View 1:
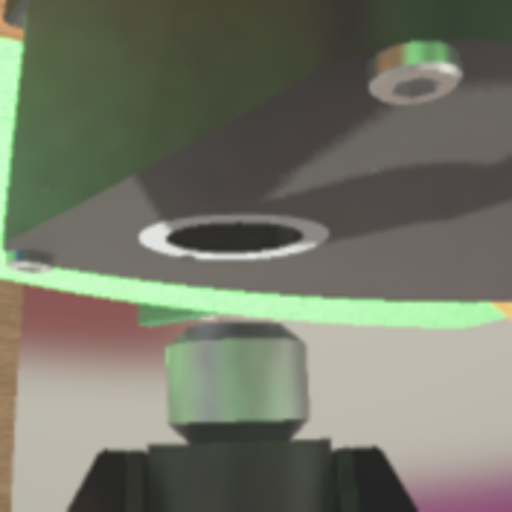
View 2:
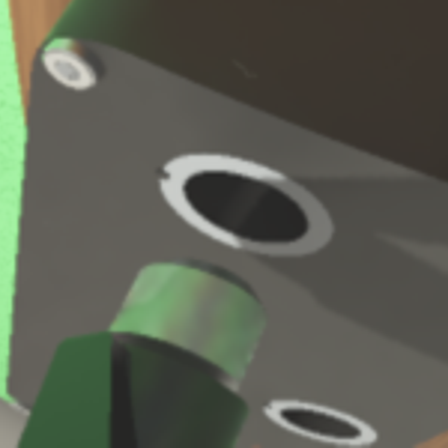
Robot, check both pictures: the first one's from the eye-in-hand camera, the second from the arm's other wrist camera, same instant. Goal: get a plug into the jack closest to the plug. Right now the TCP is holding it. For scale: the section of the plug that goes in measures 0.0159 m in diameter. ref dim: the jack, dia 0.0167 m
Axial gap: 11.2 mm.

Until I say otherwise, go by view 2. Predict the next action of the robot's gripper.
It's lined up and straight, so push it straight in.
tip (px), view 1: (235, 328)
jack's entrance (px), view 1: (234, 238)
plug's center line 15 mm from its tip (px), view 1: (239, 451)
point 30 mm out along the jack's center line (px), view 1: (238, 482)
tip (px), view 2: (210, 282)
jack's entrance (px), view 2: (244, 208)
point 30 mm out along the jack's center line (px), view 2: (143, 417)
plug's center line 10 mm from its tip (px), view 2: (176, 353)
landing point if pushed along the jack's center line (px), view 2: (244, 208)
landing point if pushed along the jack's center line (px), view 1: (234, 238)

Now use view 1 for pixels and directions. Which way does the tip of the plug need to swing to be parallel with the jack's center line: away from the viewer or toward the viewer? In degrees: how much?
0°

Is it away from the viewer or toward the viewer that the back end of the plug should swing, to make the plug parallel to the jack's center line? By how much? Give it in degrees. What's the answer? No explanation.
0°

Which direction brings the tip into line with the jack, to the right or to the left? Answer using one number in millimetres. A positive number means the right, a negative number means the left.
0.0
